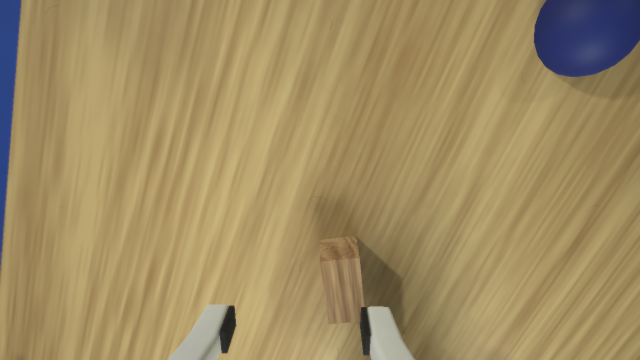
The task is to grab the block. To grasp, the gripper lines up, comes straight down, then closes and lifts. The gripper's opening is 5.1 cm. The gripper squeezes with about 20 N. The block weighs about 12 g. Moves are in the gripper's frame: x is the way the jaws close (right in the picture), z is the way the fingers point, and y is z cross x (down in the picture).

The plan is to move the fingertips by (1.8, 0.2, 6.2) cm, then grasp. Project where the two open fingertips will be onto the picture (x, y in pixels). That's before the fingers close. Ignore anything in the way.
(291, 243) and (381, 244)

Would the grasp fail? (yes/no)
no
